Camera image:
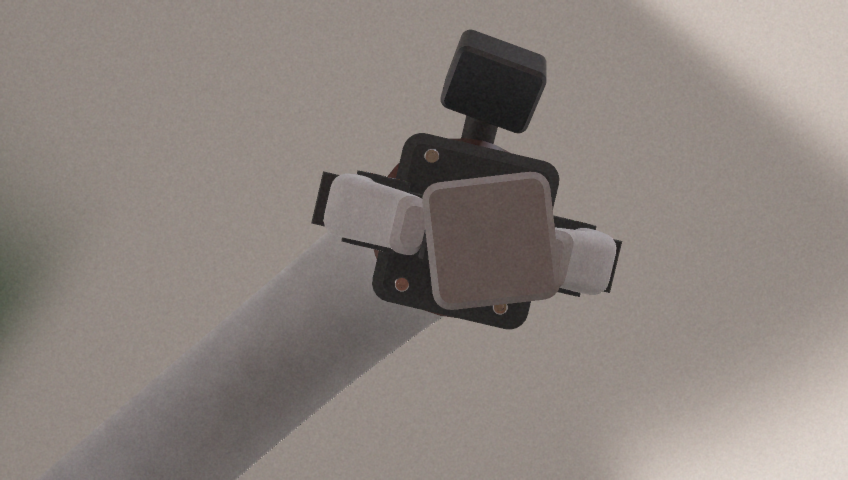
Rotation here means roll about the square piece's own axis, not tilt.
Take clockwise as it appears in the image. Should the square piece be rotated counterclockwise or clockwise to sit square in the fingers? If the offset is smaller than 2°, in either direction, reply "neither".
clockwise

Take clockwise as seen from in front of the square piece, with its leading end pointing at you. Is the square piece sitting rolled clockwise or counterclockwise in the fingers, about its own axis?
counterclockwise

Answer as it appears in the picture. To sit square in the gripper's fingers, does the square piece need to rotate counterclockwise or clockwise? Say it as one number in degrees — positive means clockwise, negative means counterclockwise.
+20
